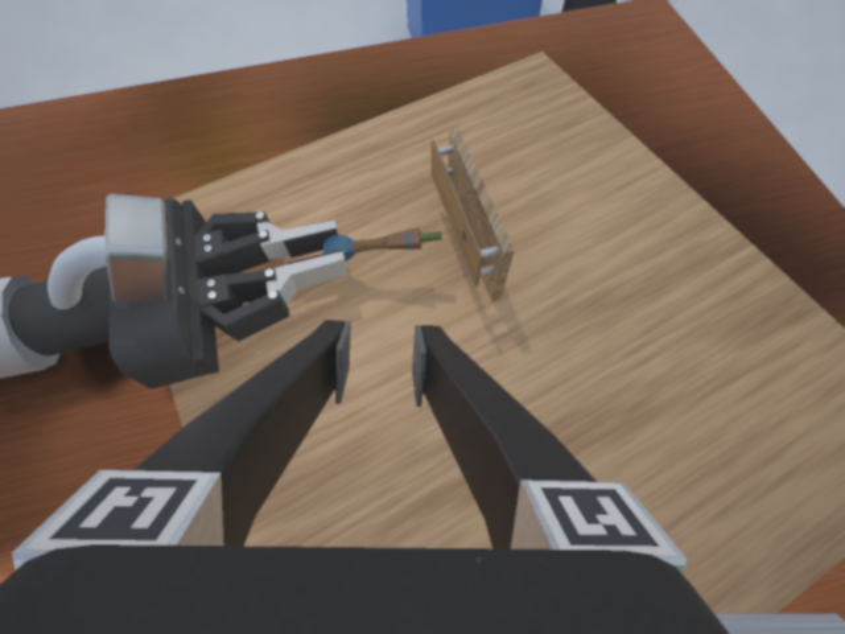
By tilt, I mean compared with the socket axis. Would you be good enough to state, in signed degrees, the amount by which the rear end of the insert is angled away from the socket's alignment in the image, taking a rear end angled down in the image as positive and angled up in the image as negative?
-6°
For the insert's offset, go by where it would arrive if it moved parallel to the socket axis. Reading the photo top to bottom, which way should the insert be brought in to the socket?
Toward the bottom
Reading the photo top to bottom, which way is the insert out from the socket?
Toward the top
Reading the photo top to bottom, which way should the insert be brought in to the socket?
Toward the bottom
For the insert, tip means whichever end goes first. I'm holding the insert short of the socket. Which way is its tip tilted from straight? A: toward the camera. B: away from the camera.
A
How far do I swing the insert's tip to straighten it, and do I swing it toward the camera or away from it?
16°, away from the camera
